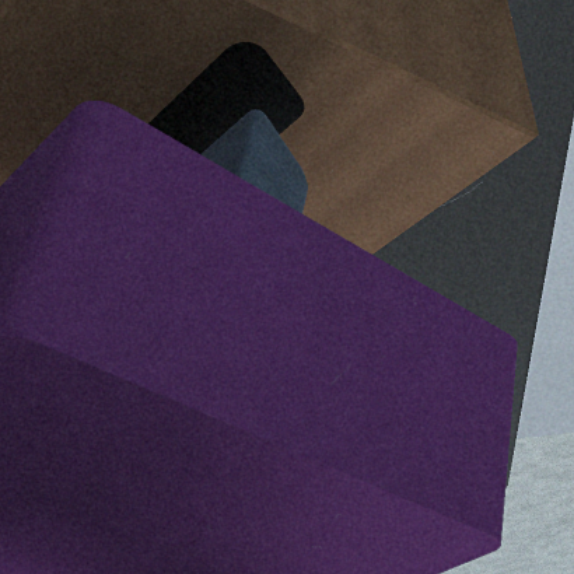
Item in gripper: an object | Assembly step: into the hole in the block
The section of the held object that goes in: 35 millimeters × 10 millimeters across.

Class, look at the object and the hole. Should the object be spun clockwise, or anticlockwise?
clockwise

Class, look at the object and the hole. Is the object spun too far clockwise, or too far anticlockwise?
anticlockwise

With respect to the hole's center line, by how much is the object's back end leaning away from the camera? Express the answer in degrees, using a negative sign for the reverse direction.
-7

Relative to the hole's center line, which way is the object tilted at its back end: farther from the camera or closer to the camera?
closer

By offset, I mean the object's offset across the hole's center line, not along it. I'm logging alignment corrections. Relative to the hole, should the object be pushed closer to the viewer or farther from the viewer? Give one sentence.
It should be pushed farther from the viewer.

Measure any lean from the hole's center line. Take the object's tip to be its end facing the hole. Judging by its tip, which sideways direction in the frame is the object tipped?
Right
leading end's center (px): (208, 206)
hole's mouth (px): (192, 150)
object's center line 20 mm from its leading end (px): (166, 359)
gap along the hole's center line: 9 mm
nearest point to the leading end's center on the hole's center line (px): (199, 216)
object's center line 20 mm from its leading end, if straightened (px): (227, 371)
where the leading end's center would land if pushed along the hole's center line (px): (201, 139)
